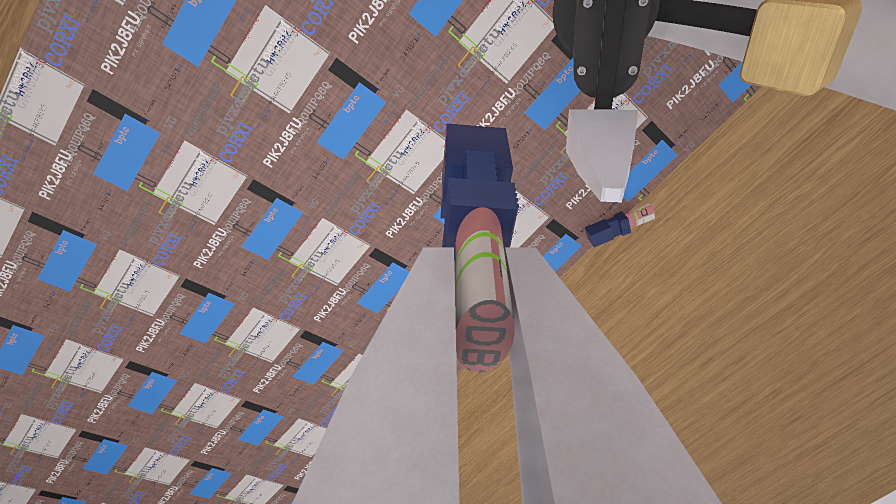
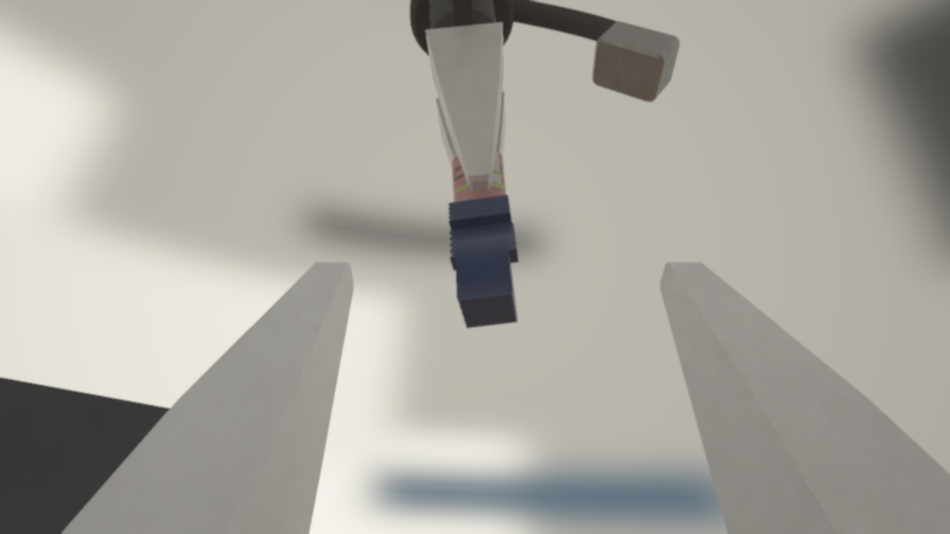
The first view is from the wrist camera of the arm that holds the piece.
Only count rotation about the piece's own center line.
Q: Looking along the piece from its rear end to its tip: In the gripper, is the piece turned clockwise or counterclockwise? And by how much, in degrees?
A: clockwise, 4.7°
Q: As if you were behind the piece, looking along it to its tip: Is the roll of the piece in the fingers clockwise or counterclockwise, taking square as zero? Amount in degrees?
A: clockwise, 4.7°
